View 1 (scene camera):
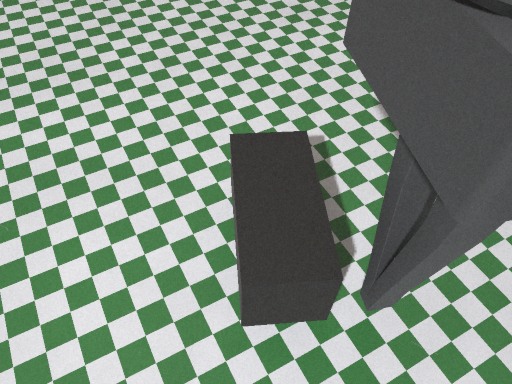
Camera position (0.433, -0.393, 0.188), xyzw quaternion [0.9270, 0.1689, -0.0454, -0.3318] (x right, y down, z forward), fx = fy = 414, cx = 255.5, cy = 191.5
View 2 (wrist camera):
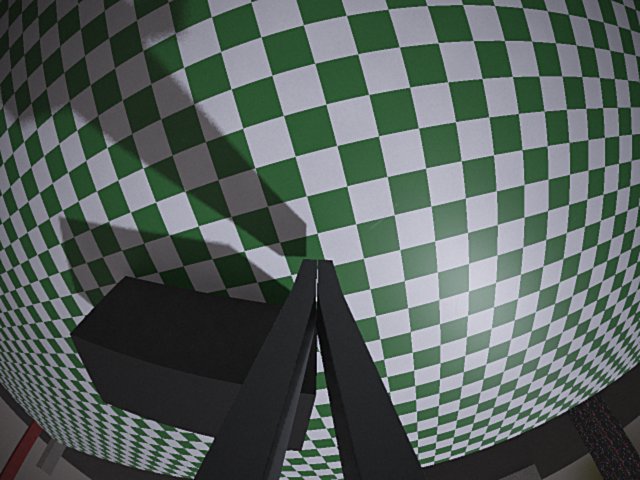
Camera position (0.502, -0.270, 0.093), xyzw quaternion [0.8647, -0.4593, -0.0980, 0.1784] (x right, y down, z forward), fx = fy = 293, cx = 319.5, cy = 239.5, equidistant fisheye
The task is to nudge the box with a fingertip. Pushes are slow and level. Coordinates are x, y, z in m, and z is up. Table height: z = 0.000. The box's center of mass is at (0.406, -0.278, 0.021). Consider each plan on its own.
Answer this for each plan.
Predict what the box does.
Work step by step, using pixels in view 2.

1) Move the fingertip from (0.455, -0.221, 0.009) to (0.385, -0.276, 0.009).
Center of mass: (200, 364)
Path: (123, 172) to (189, 366)
Looking along the push, its line passes 0.015 m right of the center of mass.
Pushing on the right turns it counterclockwise.
Answer: It slides, and turns counterclockwise by about 45° (seen from above).

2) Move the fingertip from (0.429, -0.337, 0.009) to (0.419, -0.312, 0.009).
Center of mass: (200, 364)
Path: (356, 373) to (292, 364)
The line of the push goes through the center of mass.
That leaves almost no lever to turn it.
Answer: It slides along with almost no turn.

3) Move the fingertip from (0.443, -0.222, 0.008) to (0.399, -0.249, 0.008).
Center of mass: (200, 364)
Path: (117, 202) to (145, 319)
Looking along the push, its line passes 0.029 m right of the center of mass.
Pushing on the right turns it counterclockwise.
Answer: It slides, and turns counterclockwise by about 20° (seen from above).

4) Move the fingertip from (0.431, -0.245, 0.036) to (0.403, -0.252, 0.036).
Center of mass: (200, 364)
Path: (114, 304) to (123, 363)
Looking along the push, its line passes 0.026 m right of the center of mass.
Pushing on the right turns it counterclockwise.
Answer: It slides, and turns counterclockwise by about 20° (seen from above).

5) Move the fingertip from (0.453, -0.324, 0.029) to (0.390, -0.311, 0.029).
Center of mass: (200, 364)
Path: (373, 365) to (253, 429)
Looking along the push, its line passes 0.035 m left of the center of mass.
Pushing on the left turns it clockwise.
Answer: It slides, and turns clockwise by about 30° (seen from above).

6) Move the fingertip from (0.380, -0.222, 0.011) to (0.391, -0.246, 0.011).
Center of mass: (200, 364)
Path: (91, 315) to (134, 329)
The line of the push goes through the center of mass.
That leaves almost no lever to turn it.
Answer: It slides along with almost no turn.

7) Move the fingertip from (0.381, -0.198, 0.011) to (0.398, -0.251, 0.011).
Center of mass: (200, 364)
Path: (56, 286) to (147, 327)
The line of the push goes through the center of mass.
That leaves almost no lever to turn it.
Answer: It slides along with almost no turn.

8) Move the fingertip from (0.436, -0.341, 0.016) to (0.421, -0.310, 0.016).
Center of mass: (200, 364)
Path: (375, 377) to (289, 370)
The line of the push goes through the center of mass.
That leaves almost no lever to turn it.
Answer: It slides along with almost no turn.
